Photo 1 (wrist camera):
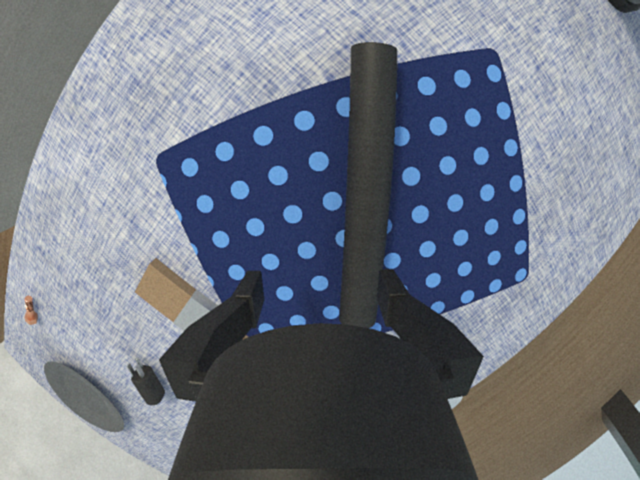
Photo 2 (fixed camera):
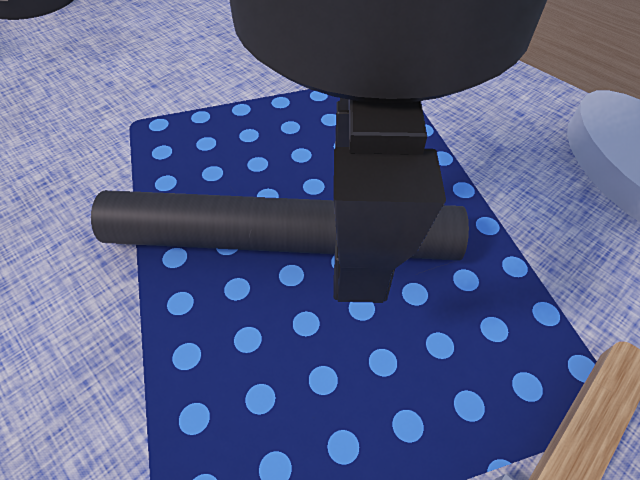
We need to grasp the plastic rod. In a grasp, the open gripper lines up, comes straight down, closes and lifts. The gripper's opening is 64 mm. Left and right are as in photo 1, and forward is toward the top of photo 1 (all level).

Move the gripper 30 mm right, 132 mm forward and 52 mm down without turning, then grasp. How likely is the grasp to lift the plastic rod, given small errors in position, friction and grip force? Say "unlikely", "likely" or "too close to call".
likely

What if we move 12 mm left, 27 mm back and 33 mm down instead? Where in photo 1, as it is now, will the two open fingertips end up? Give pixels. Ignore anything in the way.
(257, 294) and (348, 294)

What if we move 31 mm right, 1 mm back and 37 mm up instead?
(319, 329) and (453, 322)

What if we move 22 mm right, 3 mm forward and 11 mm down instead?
(303, 271) and (410, 269)

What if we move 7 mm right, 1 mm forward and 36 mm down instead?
(282, 257) and (378, 256)

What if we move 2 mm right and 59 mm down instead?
(279, 245) and (366, 244)

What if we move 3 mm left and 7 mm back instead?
(259, 296) and (371, 295)
